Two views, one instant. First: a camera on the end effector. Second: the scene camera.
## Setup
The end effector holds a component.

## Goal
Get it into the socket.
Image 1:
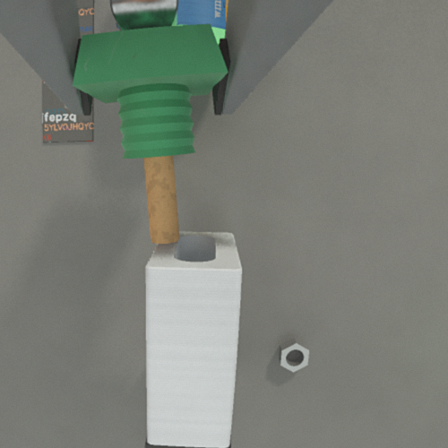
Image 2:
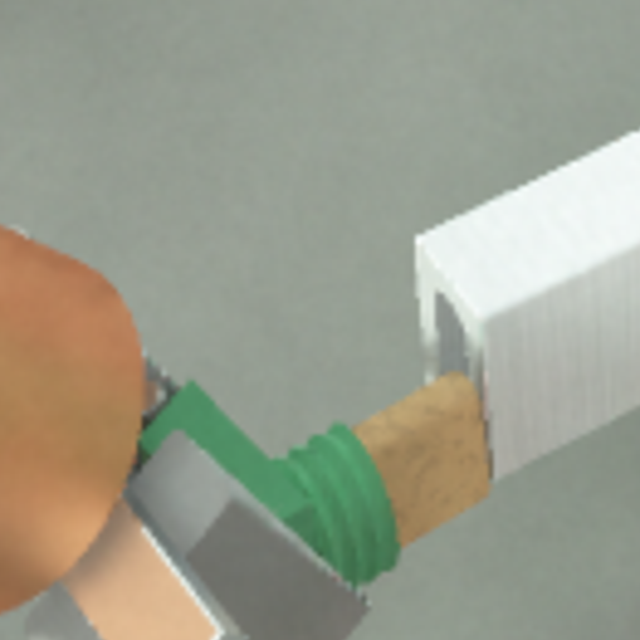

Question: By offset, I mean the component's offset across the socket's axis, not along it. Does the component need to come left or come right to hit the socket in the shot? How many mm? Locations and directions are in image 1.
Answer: Right, 9.1 mm
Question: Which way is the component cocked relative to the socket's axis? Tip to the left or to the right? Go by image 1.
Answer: right
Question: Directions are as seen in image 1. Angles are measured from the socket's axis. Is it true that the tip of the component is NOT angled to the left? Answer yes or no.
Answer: yes
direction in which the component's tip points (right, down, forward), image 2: [0.78, -0.47, 0.42]
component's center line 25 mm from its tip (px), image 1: (158, 150)
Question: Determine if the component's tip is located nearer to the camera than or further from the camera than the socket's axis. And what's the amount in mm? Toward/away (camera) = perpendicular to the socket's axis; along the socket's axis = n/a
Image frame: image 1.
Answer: 9.2 mm further
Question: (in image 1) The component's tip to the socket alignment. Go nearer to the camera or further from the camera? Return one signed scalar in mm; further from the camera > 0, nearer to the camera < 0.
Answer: -9.2
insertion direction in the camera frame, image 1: [0.00, 0.97, 0.24]
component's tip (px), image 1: (165, 232)
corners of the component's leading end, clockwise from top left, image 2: (453, 364), (478, 388), (491, 500), (466, 475)
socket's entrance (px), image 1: (196, 247)
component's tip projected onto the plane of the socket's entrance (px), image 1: (165, 240)
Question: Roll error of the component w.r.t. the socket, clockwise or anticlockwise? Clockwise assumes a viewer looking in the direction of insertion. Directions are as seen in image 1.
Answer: anticlockwise
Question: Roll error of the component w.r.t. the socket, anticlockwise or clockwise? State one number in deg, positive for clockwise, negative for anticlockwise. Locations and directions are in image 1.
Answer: -5
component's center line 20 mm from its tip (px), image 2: (380, 487)
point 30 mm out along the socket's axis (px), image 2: (306, 435)
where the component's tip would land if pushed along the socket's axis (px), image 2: (483, 427)
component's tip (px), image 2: (472, 433)
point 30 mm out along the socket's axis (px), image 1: (197, 140)
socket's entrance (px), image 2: (453, 362)
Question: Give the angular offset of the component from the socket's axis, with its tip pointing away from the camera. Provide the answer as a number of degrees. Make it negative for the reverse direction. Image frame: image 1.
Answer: 1
